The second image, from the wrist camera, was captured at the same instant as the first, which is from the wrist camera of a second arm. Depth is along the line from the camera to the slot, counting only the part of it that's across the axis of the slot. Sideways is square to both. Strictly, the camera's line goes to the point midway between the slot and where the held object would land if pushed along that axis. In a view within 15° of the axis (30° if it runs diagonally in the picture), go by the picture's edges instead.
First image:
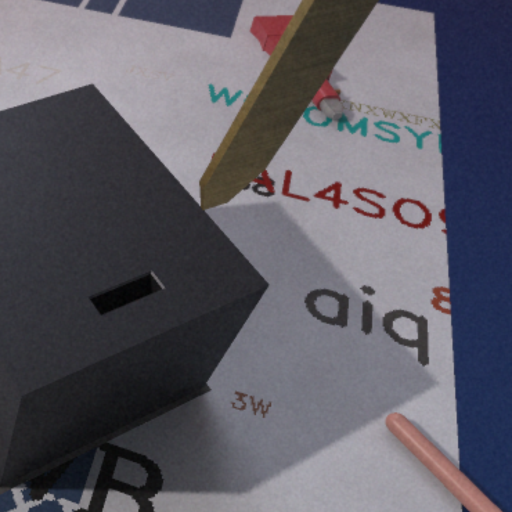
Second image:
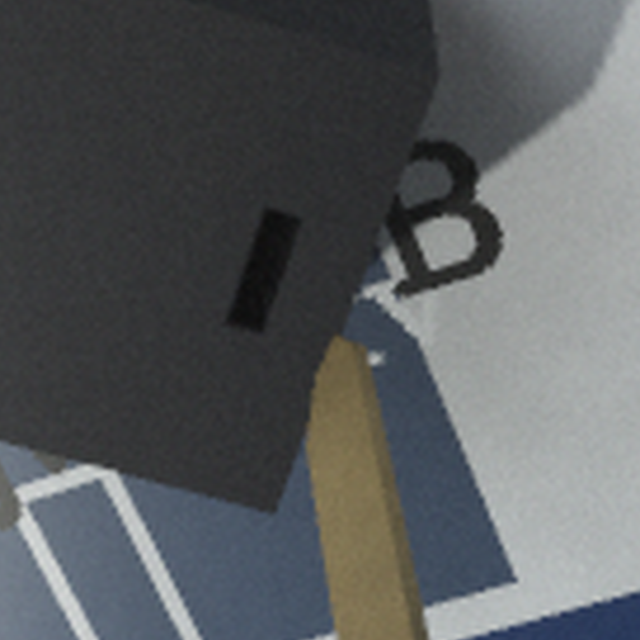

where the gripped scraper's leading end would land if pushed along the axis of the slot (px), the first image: (169, 300)
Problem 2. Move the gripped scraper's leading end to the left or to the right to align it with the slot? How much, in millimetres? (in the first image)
8 mm left
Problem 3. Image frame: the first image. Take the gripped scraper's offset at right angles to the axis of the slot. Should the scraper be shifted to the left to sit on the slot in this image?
Yes
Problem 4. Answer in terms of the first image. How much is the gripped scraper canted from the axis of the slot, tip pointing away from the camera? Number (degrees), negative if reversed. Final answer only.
3
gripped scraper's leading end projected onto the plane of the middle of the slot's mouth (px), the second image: (326, 233)
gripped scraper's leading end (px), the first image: (214, 204)
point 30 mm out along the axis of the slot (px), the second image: (259, 404)
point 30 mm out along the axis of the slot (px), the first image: (166, 192)
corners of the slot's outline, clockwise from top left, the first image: (90, 297), (151, 272), (163, 287), (101, 313)
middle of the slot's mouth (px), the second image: (264, 272)
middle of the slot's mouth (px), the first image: (127, 292)
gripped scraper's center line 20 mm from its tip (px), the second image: (348, 463)
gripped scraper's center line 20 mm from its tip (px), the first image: (264, 124)
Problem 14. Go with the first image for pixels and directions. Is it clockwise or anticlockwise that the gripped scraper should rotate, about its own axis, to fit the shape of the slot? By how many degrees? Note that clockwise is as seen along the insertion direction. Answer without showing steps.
3° anticlockwise
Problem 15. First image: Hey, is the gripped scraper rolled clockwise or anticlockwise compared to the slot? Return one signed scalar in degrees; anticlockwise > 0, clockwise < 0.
-3
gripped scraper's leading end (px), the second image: (328, 356)
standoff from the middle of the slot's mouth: 29 mm
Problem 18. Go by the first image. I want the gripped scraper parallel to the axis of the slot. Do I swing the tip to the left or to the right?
right
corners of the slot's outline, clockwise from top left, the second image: (267, 210), (302, 220), (262, 333), (228, 323)
